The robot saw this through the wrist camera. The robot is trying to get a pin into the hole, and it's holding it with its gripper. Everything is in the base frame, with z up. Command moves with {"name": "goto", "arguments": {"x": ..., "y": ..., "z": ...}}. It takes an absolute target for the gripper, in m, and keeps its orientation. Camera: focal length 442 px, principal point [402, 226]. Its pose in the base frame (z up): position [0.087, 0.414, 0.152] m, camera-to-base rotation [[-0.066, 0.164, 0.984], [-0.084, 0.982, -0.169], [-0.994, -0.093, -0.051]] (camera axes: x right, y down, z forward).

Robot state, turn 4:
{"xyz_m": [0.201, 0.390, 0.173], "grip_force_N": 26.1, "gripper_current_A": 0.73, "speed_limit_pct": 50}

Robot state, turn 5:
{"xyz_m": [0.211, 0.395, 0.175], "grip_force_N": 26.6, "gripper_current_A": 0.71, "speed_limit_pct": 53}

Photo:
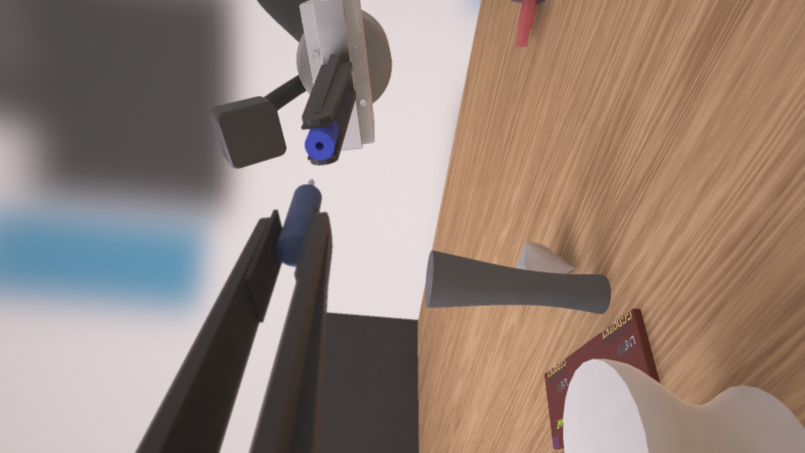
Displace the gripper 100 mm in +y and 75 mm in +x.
{"name": "goto", "arguments": {"x": 0.286, "y": 0.495, "z": 0.175}}
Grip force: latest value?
26.6 N
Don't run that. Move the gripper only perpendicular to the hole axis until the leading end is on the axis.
{"name": "goto", "arguments": {"x": 0.209, "y": 0.393, "z": 0.175}}
